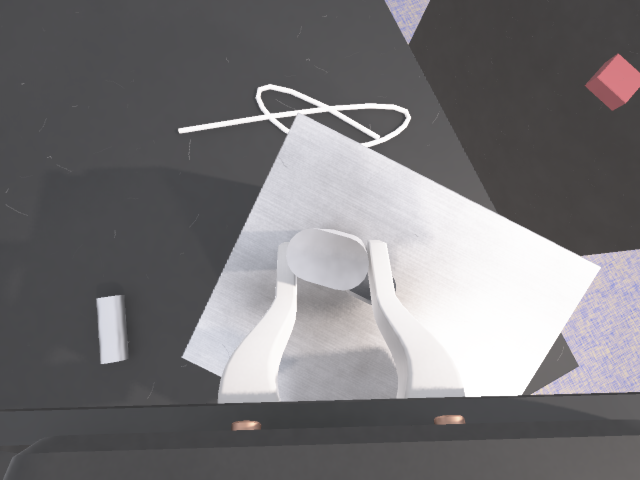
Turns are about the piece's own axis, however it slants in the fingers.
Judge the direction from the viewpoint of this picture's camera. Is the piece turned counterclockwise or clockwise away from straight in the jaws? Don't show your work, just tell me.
clockwise

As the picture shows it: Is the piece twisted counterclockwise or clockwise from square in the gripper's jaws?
clockwise
